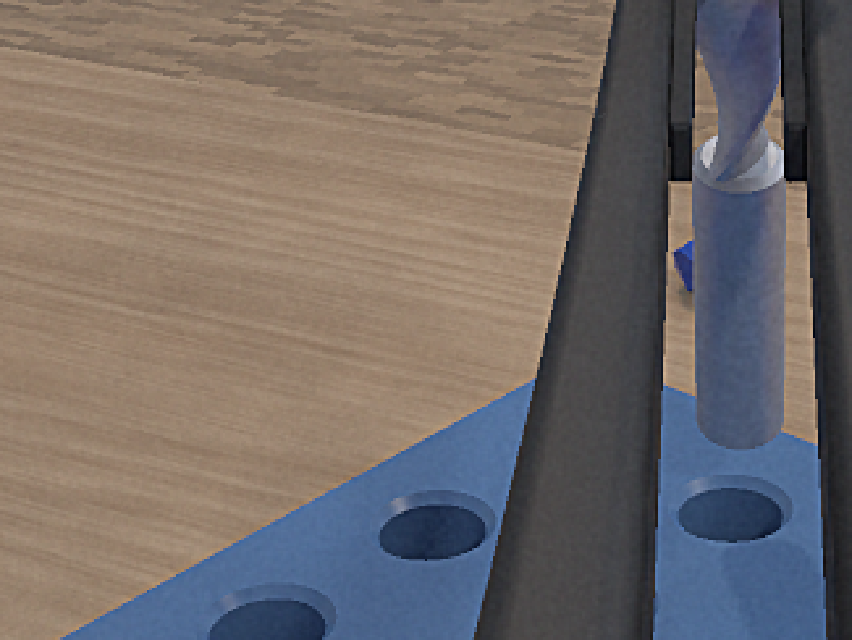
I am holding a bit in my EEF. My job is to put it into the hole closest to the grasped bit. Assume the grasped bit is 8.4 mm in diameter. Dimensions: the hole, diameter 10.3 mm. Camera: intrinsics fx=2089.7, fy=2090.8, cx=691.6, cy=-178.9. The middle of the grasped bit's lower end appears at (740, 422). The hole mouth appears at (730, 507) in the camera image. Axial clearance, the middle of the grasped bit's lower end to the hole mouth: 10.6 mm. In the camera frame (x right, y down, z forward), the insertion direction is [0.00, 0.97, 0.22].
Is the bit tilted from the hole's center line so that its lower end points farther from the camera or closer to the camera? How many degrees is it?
farther, 17 degrees
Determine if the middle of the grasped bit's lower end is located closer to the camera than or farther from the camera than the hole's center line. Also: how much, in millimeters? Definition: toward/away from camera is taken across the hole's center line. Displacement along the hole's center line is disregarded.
closer, 2.8 mm
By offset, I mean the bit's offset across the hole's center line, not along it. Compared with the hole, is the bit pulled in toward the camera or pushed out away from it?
Pulled in
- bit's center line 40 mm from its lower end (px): (739, 83)
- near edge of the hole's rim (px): (730, 536)
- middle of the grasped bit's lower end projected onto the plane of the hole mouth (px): (739, 523)
